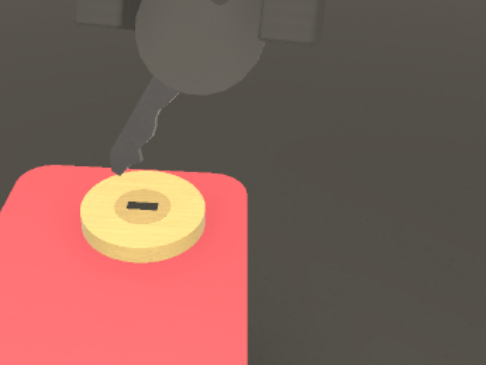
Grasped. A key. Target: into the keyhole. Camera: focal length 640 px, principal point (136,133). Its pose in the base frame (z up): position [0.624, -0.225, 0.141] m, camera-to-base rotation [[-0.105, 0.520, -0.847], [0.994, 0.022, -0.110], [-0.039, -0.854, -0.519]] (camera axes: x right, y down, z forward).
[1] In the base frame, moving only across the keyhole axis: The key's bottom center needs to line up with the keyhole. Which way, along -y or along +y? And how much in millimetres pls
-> +y, 4.2 mm
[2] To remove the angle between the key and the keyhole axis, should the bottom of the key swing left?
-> no
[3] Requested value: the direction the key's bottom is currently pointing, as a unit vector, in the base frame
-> [0.26, -0.49, -0.83]
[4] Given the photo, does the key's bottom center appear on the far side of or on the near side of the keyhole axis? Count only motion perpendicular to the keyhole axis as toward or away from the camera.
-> near side
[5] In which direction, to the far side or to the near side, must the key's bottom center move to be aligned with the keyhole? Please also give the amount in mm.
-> far side, 4.8 mm
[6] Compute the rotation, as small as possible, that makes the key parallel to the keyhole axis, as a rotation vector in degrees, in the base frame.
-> [30, 16, 0]
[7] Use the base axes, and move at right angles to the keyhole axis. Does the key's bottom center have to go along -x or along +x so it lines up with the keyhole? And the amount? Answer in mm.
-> -x, 5.4 mm
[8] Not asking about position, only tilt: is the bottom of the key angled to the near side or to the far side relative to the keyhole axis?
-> near side
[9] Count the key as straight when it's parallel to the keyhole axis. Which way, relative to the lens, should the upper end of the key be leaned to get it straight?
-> Toward the lens
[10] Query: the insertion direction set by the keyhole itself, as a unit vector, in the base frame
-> [0.00, 0.00, -1.00]
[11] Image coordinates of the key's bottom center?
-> (117,172)
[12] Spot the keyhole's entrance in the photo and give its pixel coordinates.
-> (142,206)
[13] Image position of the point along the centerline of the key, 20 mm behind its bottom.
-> (166,88)
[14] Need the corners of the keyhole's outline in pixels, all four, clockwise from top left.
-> (128,201), (158,203), (157,210), (126,208)
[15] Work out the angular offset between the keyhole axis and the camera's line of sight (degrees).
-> 52.3°
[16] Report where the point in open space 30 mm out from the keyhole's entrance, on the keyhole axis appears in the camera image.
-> (137,83)
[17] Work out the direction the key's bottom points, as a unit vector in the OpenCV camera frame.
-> [-0.48, 0.83, 0.27]
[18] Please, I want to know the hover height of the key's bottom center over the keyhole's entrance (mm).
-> 12.6 mm
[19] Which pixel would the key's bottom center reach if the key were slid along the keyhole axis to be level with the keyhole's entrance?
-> (120,221)
